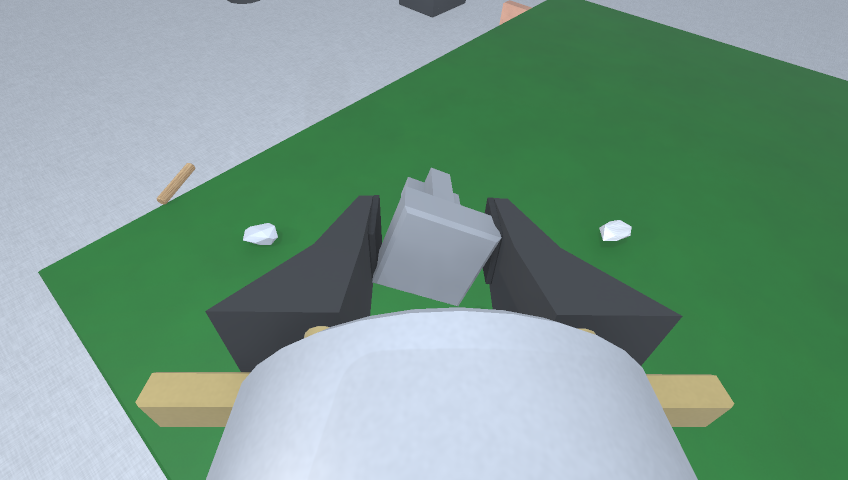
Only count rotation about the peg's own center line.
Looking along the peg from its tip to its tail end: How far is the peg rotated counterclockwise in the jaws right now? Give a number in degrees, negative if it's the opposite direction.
+20
